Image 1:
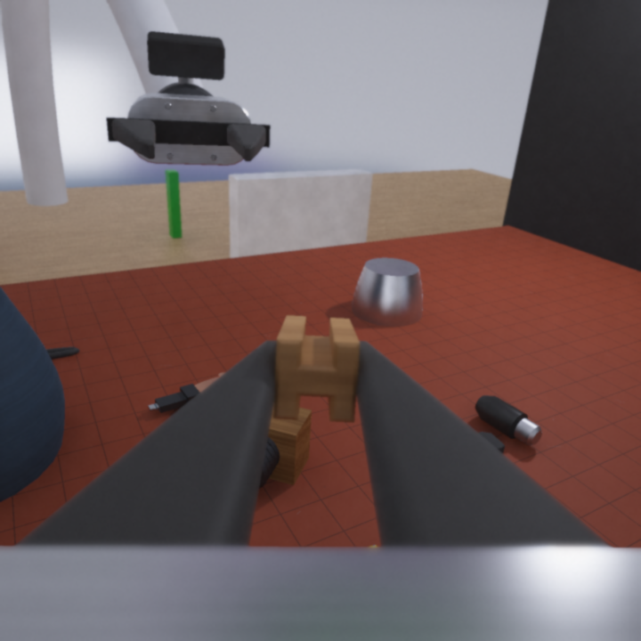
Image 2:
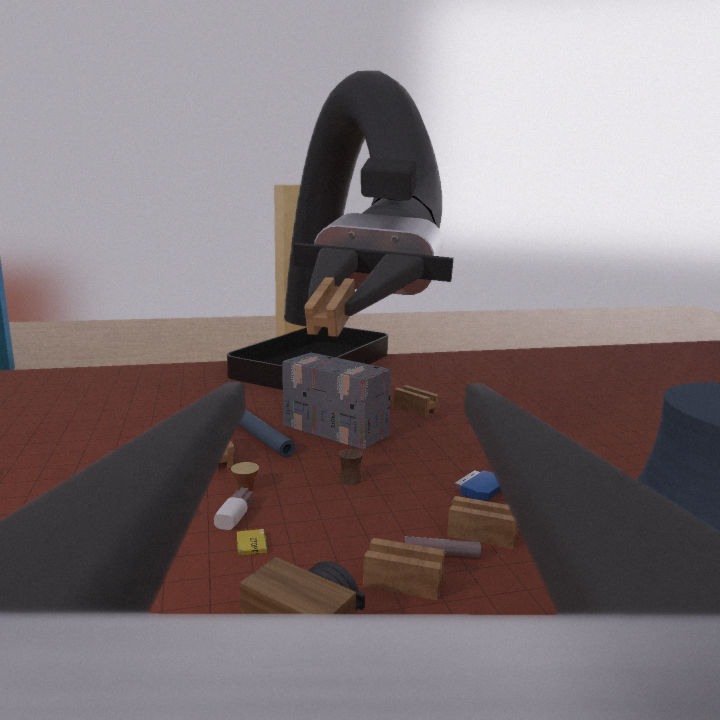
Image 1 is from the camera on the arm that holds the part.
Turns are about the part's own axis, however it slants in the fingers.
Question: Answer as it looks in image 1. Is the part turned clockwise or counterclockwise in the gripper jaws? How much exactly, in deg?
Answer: 3 deg clockwise
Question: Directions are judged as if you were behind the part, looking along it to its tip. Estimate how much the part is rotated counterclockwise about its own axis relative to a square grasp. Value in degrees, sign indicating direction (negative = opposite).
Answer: -3
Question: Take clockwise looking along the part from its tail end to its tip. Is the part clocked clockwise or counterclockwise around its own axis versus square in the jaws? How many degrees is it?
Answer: 3 deg clockwise
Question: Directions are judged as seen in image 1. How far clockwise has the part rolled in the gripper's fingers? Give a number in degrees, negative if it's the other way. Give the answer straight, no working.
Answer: 3
